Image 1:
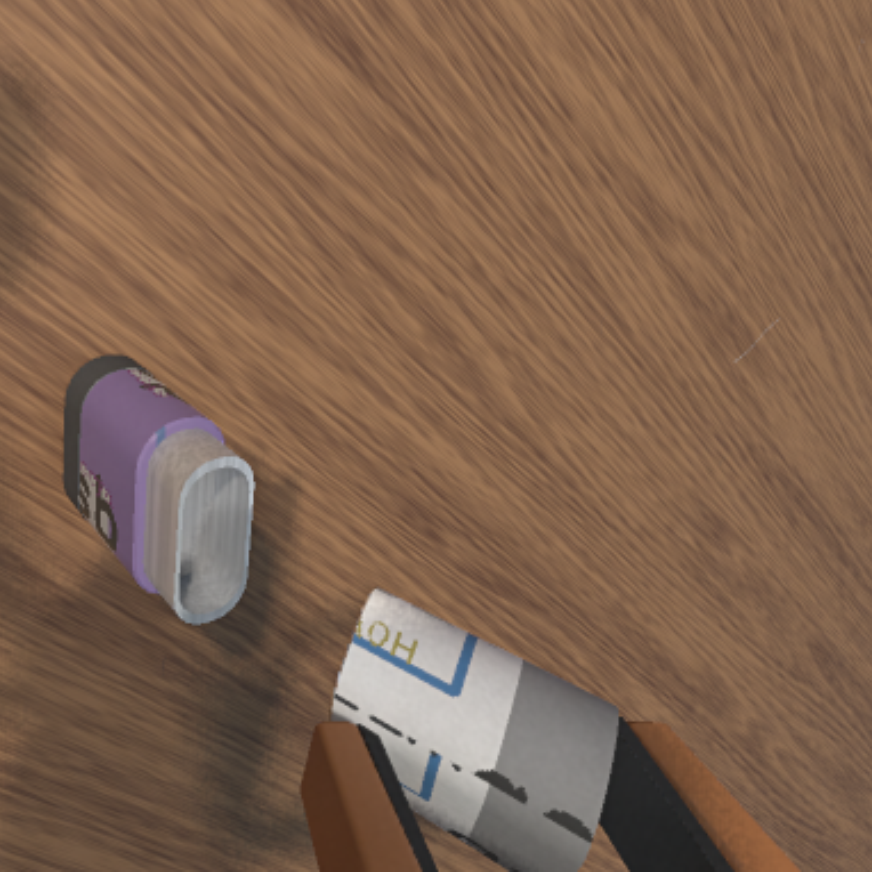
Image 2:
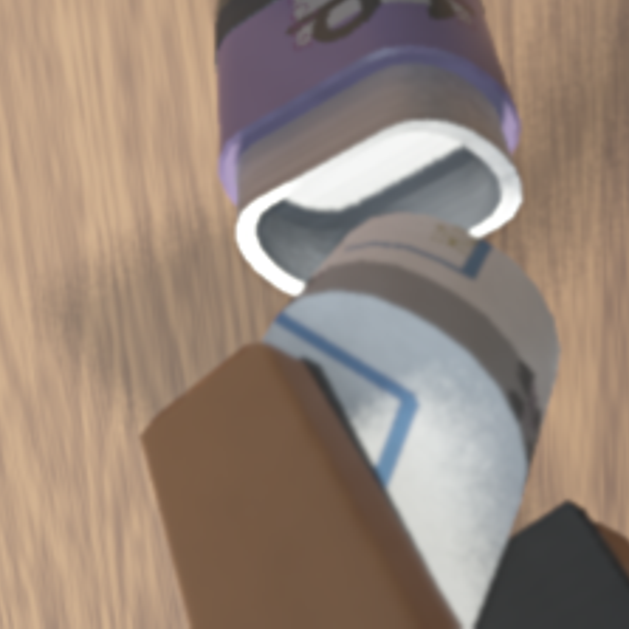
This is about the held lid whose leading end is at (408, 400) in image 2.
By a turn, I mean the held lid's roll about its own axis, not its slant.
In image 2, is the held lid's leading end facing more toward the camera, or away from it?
Away
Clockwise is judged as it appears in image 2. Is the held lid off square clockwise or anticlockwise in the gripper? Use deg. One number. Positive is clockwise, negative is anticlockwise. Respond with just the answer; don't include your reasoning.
-25
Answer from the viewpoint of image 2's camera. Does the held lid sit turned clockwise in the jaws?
No
